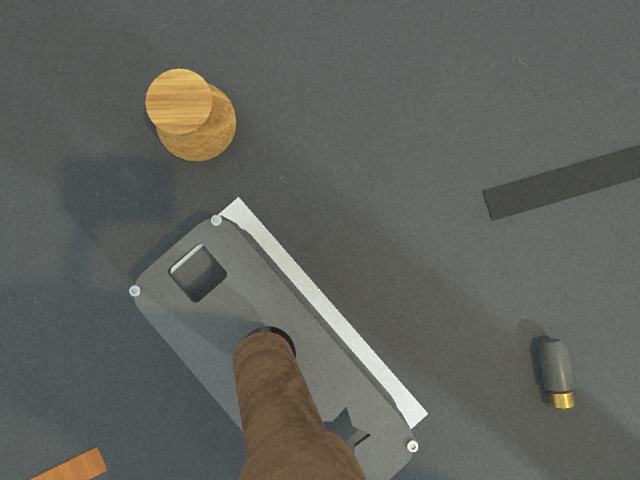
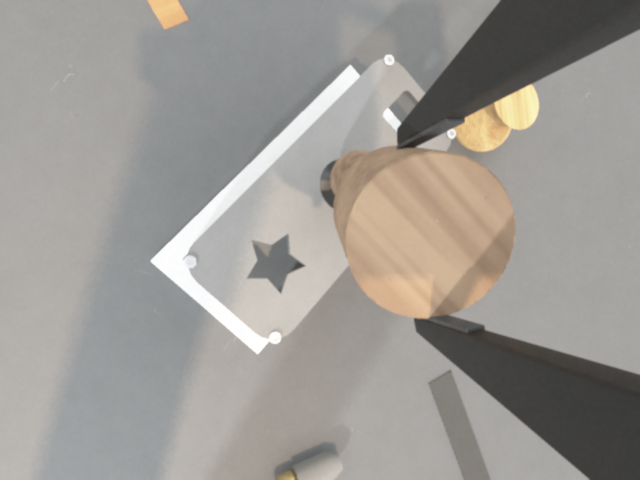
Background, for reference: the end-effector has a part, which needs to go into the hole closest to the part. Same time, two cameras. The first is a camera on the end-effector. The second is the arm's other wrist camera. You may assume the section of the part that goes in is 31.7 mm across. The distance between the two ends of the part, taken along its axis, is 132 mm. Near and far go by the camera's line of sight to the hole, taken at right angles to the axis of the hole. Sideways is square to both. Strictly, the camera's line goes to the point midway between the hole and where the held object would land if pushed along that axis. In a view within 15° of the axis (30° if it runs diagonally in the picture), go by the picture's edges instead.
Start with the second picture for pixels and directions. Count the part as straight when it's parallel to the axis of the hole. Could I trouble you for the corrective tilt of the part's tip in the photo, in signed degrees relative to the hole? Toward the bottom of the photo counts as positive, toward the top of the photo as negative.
+9°
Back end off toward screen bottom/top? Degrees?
Toward screen bottom, 9°
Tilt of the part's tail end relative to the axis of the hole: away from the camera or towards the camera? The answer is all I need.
Towards
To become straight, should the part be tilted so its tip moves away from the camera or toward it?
It should be tilted so its tip moves toward the camera.
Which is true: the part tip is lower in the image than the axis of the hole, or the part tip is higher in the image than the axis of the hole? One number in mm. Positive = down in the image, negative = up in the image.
-0.6
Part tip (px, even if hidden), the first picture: (262, 357)
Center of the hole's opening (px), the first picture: (267, 354)
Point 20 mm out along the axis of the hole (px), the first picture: (263, 361)
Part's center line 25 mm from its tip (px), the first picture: (269, 382)
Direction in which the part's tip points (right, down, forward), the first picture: [-0.26, -0.22, 0.94]
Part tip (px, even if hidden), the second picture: (358, 178)
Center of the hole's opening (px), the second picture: (345, 185)
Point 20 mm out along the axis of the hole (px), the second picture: (359, 179)
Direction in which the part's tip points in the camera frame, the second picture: [-0.06, -0.25, 0.97]
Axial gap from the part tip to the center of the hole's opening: 16.4 mm
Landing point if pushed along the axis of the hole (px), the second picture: (347, 183)
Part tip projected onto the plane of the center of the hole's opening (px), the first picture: (265, 352)
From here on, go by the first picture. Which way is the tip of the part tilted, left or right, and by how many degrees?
Left, 15 degrees
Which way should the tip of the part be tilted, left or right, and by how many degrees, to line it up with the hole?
Right, 15 degrees
